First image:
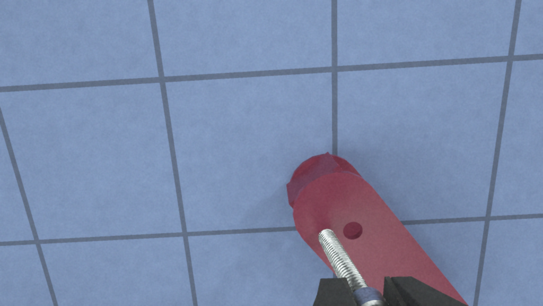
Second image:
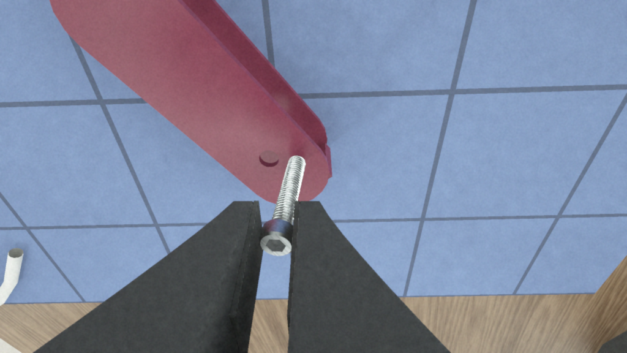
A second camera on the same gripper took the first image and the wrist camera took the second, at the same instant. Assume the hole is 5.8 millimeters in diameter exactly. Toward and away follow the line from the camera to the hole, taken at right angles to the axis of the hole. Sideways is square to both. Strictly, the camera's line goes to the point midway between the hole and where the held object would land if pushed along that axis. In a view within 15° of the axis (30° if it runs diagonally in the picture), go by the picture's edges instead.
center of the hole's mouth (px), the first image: x=352, y=230
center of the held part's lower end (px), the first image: x=326, y=236
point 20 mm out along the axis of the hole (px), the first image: x=376, y=275
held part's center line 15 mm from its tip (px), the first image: x=344, y=268
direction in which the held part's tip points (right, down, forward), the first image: [-0.11, -0.23, 0.97]
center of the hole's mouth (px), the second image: x=269, y=158
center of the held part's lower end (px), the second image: x=297, y=162
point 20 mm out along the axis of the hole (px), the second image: x=260, y=205
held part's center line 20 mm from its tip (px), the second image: x=284, y=211
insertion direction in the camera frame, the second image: [0.00, -0.60, 0.80]
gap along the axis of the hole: 2.2 mm
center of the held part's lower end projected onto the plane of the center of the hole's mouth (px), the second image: x=297, y=158
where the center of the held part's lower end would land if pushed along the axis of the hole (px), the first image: x=324, y=232
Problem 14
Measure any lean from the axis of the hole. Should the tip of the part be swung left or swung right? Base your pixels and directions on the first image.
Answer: It should be swung right.
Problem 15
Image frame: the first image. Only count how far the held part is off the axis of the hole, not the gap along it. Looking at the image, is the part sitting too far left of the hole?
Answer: Yes
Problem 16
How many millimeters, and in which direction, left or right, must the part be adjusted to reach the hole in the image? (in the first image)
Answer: 7.8 mm, right
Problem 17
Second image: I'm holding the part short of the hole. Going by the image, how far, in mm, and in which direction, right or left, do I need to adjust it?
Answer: 8.1 mm, left
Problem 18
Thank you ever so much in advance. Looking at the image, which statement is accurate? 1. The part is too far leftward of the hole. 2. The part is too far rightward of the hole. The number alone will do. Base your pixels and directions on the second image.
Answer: 2
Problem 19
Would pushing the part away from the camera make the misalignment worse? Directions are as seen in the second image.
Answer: No
